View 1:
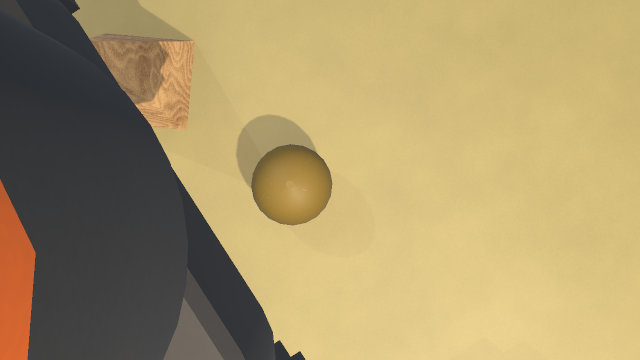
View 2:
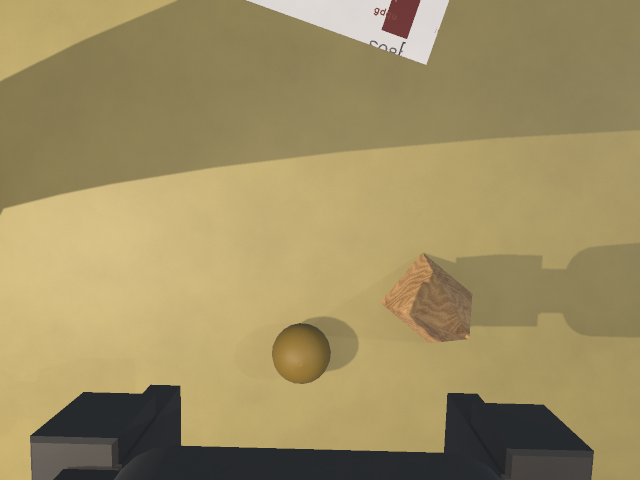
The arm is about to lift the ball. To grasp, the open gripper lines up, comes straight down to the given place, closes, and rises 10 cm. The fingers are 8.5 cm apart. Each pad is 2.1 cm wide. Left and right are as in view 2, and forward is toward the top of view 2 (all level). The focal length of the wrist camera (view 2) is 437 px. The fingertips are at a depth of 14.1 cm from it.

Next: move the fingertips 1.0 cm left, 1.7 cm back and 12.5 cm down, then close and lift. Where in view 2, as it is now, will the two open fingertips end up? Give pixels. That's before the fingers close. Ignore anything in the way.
[229, 340] and [368, 344]

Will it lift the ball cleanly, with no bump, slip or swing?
No

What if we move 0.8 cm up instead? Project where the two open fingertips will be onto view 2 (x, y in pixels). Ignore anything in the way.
[173, 429] and [452, 437]

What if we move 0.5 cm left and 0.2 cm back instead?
[166, 421] and [429, 428]
